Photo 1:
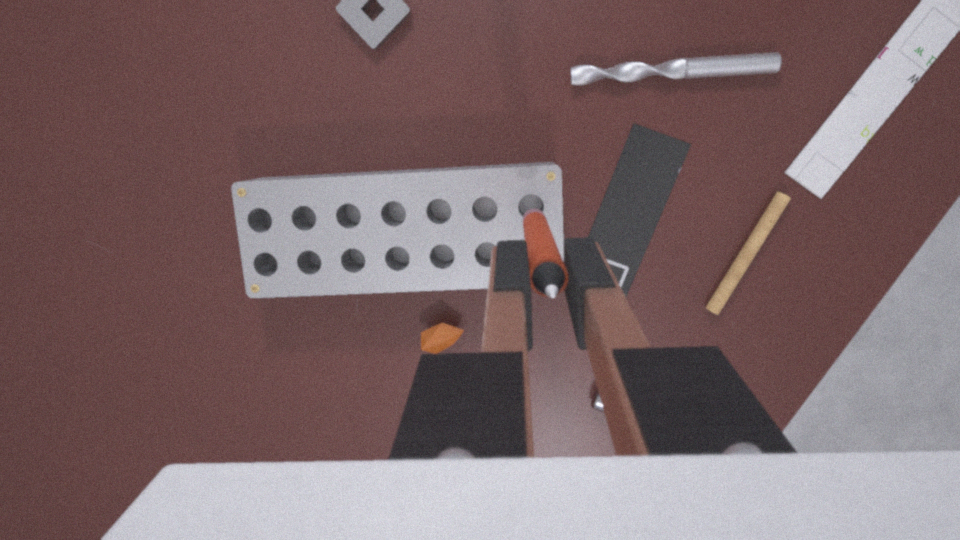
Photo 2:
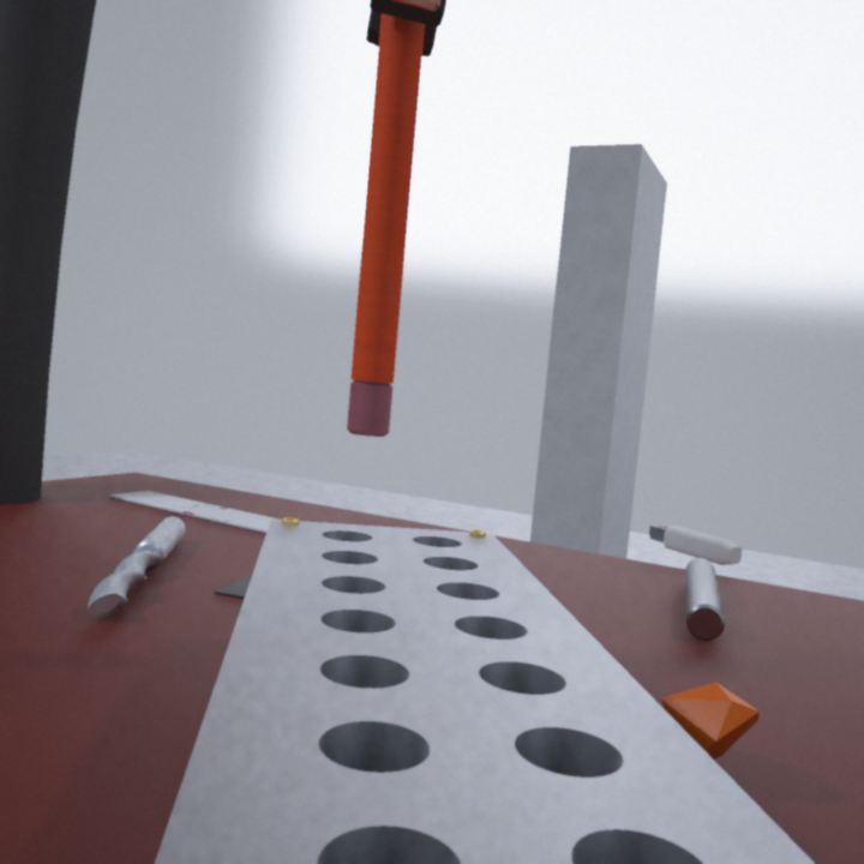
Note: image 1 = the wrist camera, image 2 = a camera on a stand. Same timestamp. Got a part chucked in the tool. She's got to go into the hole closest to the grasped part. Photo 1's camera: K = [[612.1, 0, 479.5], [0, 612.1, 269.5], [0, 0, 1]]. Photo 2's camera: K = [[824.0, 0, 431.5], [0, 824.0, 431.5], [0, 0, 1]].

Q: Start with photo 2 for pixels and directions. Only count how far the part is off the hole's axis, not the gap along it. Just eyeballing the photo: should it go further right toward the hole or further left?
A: It should go further left.
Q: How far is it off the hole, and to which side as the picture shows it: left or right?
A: 3 mm to the right
